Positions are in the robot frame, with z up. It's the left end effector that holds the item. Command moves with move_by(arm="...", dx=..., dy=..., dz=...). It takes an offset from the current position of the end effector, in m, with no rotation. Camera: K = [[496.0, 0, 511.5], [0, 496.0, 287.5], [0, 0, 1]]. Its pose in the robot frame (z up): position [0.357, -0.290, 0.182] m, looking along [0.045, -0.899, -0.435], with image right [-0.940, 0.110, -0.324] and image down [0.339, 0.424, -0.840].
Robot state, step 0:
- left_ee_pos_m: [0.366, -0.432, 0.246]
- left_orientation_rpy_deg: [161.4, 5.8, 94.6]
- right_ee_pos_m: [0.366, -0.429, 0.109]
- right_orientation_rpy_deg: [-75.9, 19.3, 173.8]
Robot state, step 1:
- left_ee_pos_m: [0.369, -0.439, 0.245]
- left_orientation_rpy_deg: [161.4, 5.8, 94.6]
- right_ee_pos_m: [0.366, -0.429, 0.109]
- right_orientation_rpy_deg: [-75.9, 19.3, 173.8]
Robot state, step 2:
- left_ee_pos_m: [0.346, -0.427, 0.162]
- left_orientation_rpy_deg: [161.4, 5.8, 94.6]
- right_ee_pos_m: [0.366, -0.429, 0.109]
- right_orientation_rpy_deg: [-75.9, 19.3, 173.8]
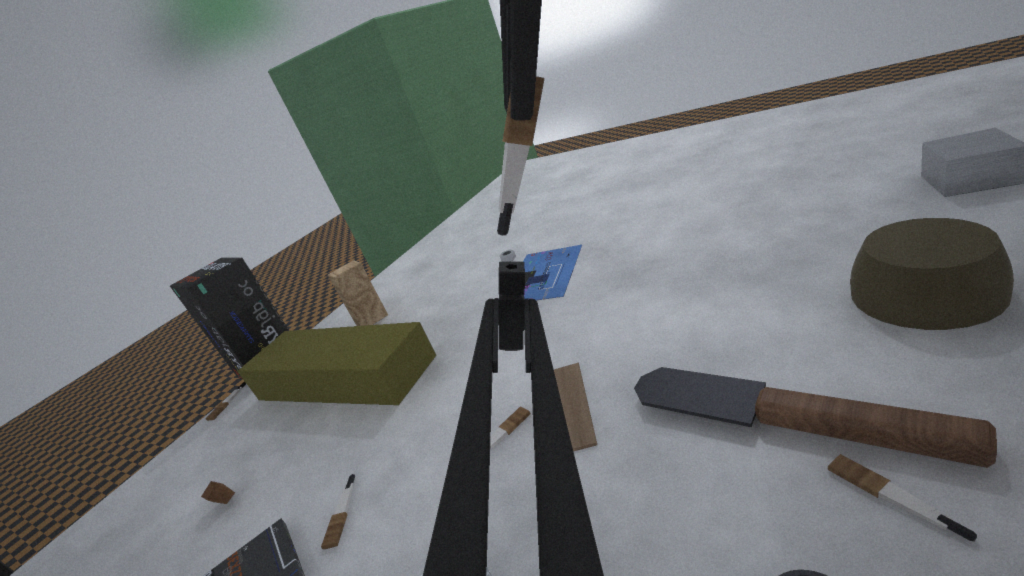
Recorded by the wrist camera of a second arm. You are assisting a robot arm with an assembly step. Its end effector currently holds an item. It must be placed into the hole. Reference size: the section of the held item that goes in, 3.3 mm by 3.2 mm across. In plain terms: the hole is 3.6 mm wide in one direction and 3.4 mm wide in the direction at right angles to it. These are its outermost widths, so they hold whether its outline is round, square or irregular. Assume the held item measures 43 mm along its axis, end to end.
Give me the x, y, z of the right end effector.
[0.366, -0.429, 0.109]

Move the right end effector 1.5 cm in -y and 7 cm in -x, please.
move_by(arm="right", dx=-0.070, dy=-0.015, dz=0.000)

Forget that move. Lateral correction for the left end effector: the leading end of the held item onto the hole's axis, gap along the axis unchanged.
move_by(arm="left", dx=-0.003, dy=0.000, dz=-0.001)

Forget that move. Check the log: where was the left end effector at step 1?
[0.369, -0.439, 0.245]
